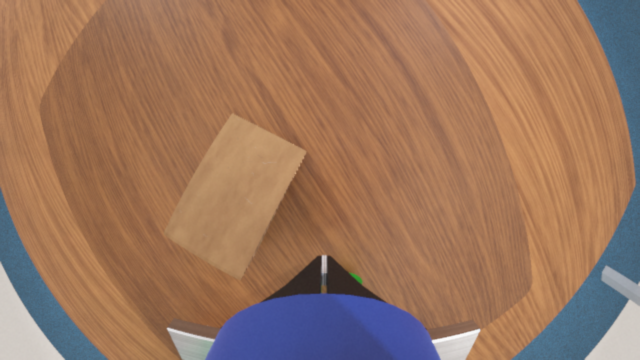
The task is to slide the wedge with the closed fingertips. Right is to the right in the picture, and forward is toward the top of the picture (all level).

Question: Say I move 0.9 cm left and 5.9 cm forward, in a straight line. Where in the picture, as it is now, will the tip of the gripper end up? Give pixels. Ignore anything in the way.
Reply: [303, 139]

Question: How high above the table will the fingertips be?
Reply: 1.7 cm

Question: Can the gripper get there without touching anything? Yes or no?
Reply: Yes
